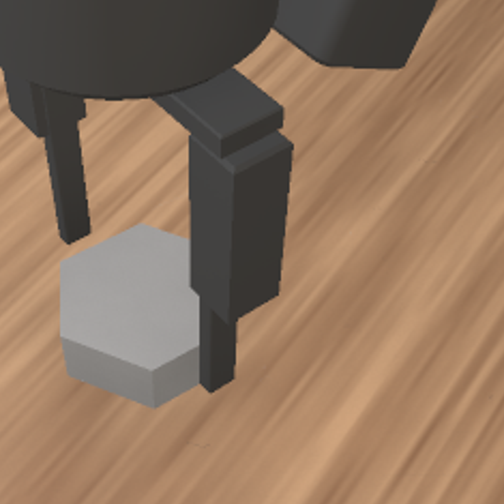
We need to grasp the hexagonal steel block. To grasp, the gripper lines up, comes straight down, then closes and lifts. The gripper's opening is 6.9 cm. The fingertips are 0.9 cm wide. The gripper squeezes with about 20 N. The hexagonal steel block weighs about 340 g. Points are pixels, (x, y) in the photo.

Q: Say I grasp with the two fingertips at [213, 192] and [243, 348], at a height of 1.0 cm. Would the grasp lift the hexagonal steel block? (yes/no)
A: no
